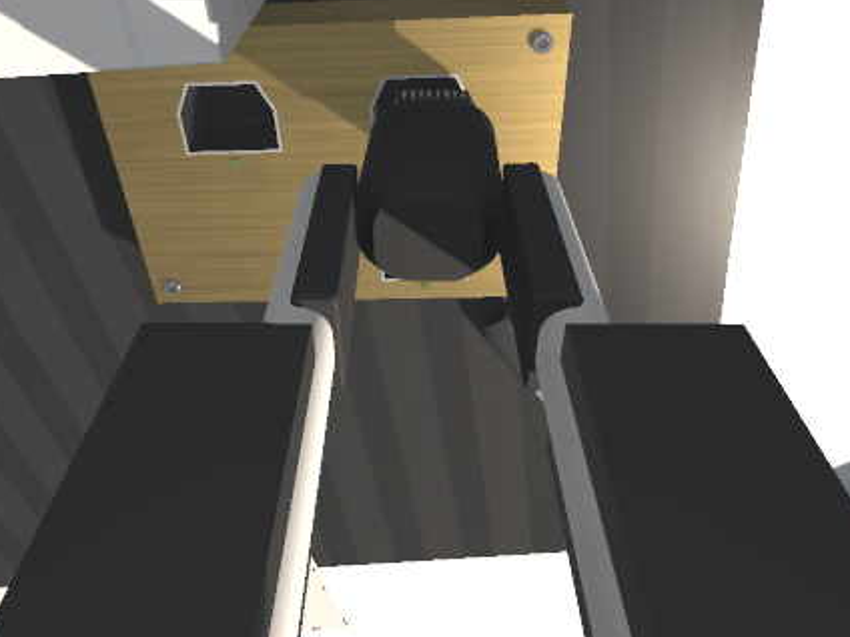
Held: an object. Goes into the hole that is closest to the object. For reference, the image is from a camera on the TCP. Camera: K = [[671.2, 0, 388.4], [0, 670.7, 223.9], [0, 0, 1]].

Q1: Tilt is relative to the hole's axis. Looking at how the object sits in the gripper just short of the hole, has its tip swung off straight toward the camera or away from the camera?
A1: Its tip has swung 2° away from the camera.

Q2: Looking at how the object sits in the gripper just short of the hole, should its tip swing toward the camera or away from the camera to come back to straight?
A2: Its tip should swing 2° toward the camera.

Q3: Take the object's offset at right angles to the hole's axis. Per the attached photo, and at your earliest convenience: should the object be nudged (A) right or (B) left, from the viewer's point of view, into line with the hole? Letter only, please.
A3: B

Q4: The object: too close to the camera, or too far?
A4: Too far

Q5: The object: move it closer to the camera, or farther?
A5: Closer

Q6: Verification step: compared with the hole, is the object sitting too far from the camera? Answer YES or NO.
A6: YES

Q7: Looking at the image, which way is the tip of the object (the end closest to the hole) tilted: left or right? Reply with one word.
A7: right

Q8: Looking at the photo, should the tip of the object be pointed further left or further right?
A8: It should be pointed further left.

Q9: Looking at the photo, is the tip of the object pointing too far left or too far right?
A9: It's pointing too far right.
